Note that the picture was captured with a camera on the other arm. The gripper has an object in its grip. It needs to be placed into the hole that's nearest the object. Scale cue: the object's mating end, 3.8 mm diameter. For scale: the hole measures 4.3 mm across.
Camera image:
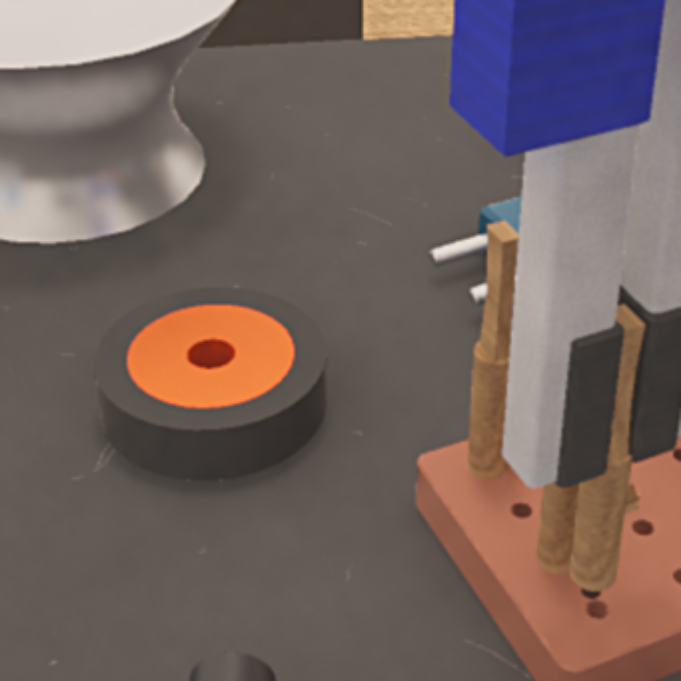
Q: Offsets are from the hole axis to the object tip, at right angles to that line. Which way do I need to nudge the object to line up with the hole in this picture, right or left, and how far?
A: Right, 1.6 mm
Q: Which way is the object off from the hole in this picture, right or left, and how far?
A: Left, 1.6 mm
